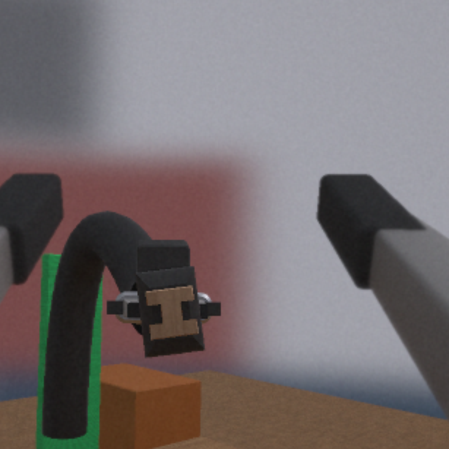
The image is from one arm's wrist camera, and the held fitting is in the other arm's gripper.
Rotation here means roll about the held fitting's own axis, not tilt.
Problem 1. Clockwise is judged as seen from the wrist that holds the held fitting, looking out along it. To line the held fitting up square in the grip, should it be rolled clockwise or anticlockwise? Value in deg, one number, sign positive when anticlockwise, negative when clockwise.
8

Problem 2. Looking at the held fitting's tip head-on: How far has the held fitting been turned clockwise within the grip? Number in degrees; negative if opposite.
-8

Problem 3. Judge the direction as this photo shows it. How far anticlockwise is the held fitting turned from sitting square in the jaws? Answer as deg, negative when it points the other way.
8
